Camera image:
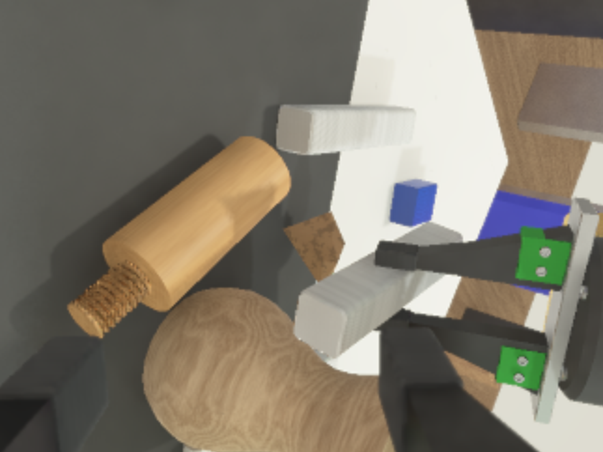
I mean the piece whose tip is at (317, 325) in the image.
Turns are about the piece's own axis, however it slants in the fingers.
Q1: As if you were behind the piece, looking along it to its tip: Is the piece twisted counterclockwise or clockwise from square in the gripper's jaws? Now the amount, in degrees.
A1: 6.8 degrees counterclockwise
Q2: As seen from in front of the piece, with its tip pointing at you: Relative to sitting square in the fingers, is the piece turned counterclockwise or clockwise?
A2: Clockwise
